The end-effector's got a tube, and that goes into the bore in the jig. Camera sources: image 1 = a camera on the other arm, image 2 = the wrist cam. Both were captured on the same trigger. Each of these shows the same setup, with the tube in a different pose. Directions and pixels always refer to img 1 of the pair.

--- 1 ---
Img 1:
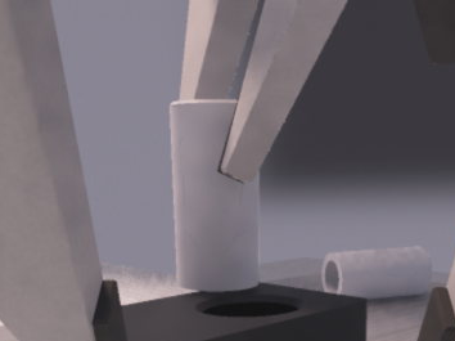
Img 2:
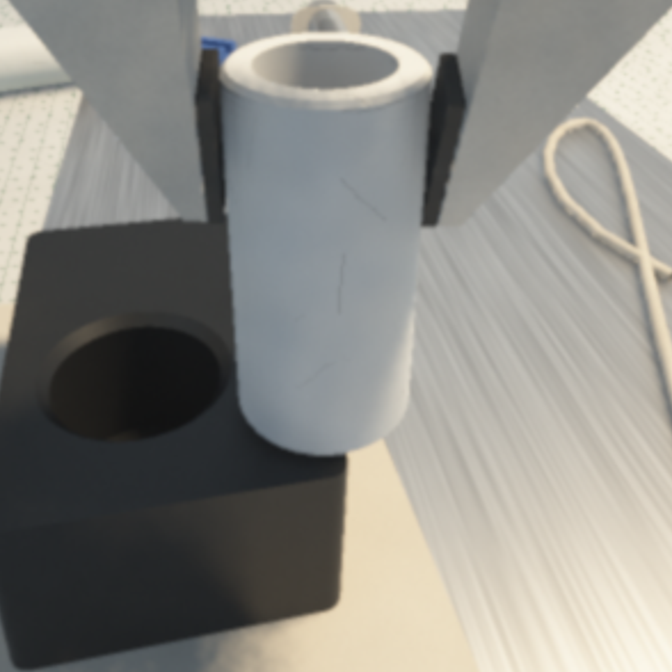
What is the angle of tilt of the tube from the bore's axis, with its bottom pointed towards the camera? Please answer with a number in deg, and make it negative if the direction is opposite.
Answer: -0.8
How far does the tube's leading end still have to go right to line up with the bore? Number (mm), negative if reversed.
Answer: 10.2
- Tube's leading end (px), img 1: [218, 283]
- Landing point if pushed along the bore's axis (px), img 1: [218, 287]

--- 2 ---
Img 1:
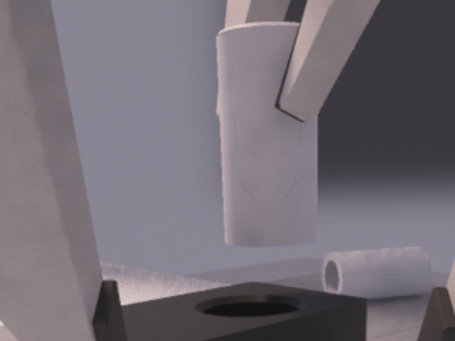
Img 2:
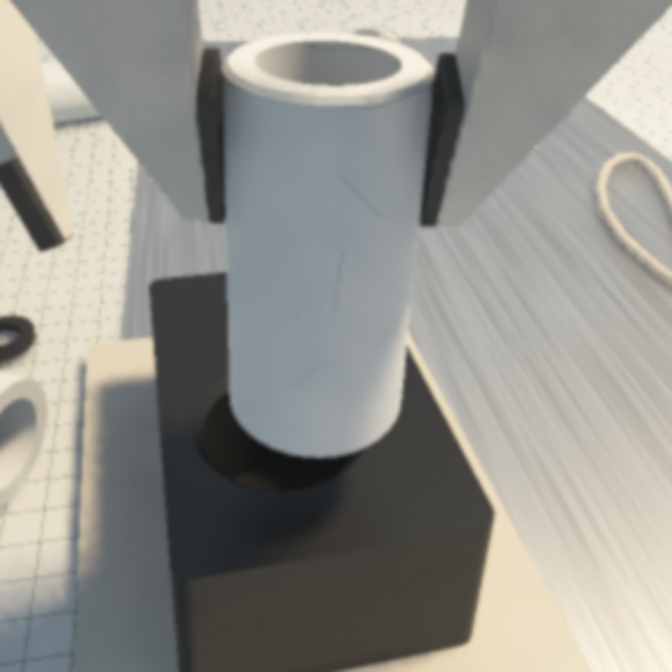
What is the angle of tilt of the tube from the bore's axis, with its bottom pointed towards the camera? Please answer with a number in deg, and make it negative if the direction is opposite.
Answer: 0.0
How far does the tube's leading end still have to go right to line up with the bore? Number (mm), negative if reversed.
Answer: -6.9
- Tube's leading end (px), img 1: [271, 241]
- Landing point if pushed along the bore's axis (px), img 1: [272, 297]

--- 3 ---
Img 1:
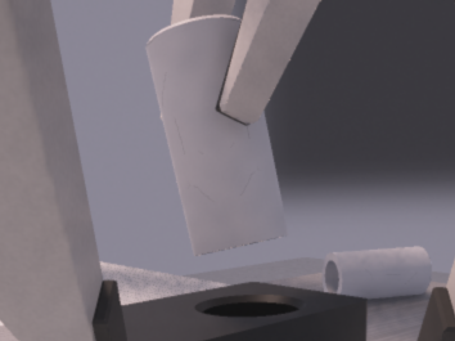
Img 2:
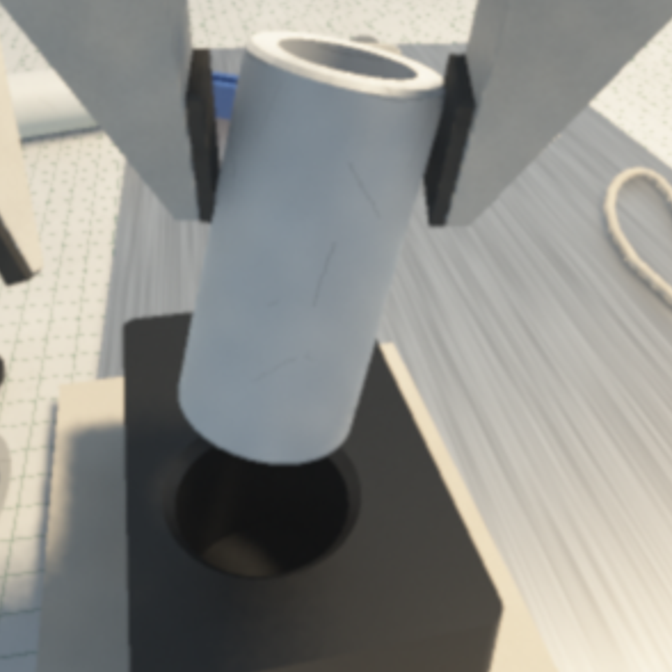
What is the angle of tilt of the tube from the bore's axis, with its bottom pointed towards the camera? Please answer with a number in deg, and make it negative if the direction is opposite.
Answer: 6.7
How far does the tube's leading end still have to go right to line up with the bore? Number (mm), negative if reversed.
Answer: 2.1
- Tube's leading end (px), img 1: [241, 245]
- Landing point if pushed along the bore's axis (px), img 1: [243, 305]

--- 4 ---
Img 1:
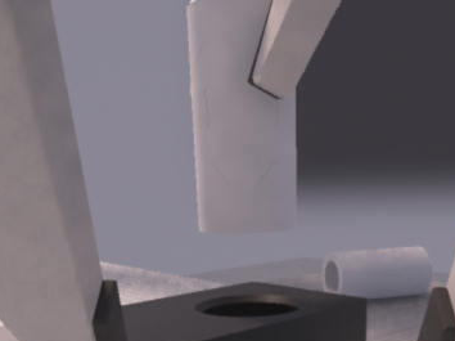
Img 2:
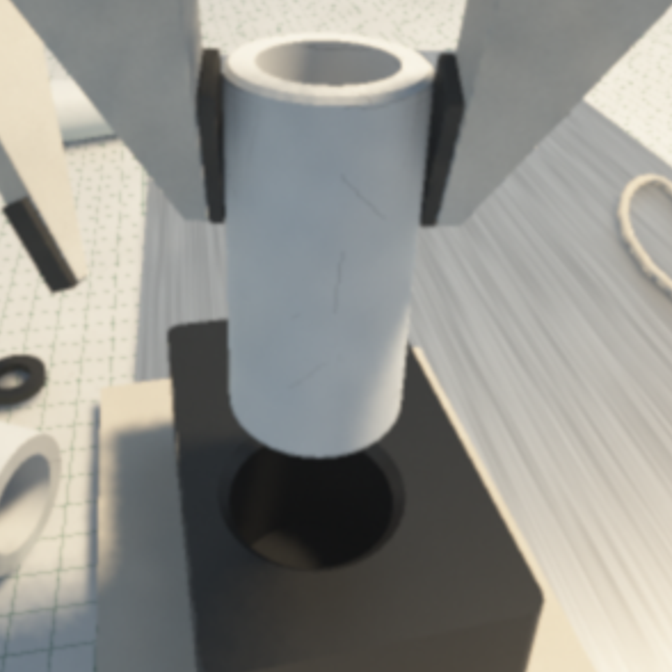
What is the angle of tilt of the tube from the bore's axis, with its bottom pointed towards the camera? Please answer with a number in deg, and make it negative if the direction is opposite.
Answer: 0.0
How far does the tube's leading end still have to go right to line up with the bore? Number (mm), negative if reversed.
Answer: 0.0
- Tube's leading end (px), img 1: [247, 228]
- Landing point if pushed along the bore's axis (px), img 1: [250, 305]

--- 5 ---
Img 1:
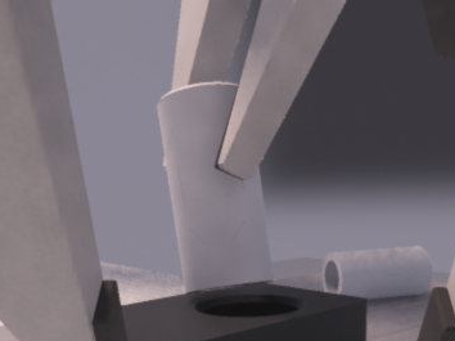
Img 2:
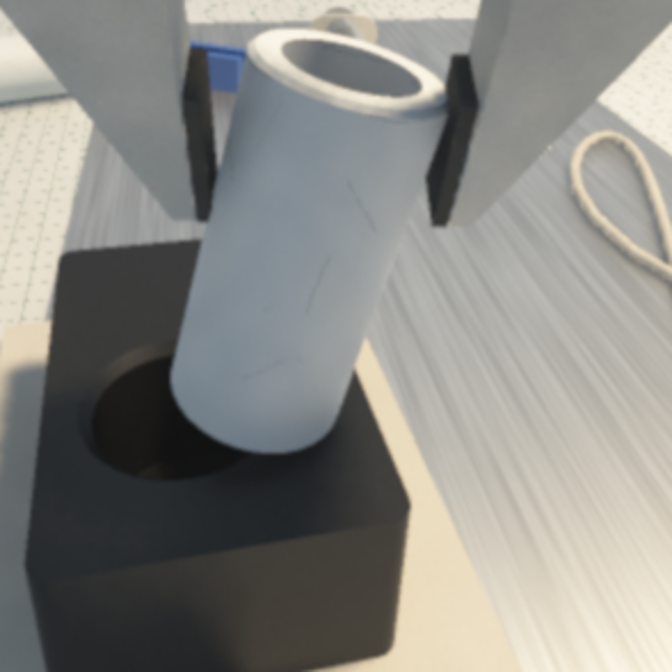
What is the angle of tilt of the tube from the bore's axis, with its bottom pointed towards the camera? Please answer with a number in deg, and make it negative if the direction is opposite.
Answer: 11.7
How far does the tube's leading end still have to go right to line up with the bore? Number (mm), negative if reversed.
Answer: 6.1
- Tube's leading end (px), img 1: [229, 286]
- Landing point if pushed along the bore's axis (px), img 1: [230, 298]
